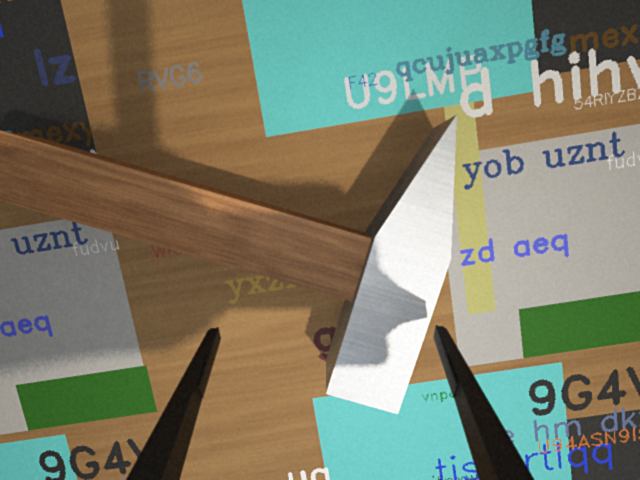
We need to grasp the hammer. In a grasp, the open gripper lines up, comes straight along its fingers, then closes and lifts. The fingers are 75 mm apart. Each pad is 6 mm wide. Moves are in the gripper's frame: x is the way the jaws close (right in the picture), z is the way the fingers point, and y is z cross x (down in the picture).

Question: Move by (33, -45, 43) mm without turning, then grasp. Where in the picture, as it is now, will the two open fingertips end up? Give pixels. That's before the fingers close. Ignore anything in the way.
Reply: (312, 163) and (509, 160)

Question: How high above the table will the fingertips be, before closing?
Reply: 18 mm

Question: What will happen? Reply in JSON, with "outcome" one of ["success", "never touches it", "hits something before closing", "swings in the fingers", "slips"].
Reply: {"outcome": "swings in the fingers"}

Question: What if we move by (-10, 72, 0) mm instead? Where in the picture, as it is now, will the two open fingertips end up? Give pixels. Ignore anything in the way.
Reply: (223, 445) and (388, 445)
